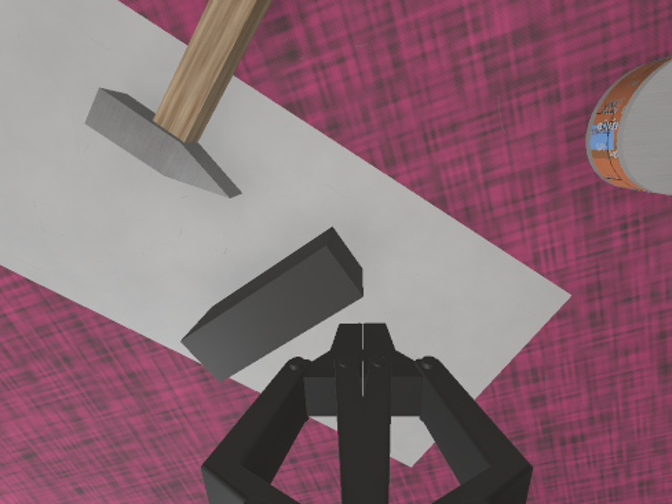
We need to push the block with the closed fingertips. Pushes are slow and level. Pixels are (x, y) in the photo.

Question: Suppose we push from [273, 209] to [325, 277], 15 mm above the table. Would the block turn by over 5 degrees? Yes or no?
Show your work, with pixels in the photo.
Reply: In the photo, it goes mostly down.
The center of mass is at [277, 302]. Projected to the push's height, it's at [281, 295].
The push's line passes right of the center of mass.
Pushing down, right of the center of mass, turns it clockwise.
Answer: Yes
